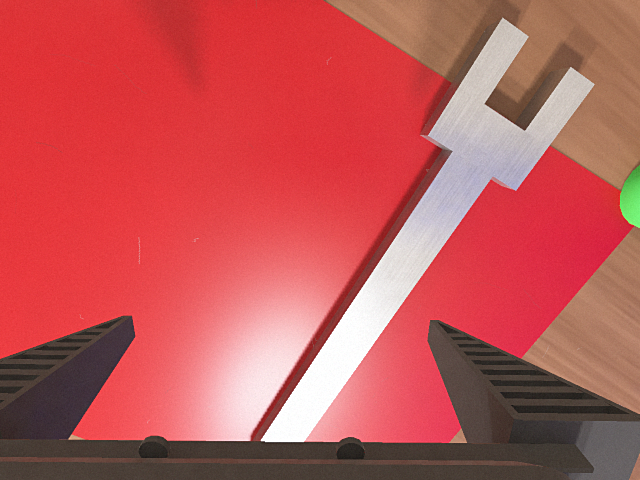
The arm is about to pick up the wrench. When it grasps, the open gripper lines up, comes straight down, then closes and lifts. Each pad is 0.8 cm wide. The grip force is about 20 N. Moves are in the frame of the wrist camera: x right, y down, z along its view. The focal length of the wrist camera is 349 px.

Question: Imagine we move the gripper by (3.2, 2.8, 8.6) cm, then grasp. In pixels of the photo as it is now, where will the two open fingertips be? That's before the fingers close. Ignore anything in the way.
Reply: (268, 338) and (436, 340)

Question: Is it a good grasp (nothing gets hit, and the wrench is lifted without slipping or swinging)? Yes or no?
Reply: No

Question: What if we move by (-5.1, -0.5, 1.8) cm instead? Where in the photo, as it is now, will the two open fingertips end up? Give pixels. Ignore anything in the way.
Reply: (23, 301) and (280, 304)

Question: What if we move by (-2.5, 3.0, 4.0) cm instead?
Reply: (125, 371) and (345, 374)

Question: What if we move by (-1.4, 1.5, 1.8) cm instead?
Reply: (123, 353) and (378, 356)

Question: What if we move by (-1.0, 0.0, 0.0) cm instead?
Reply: (104, 326) and (399, 330)
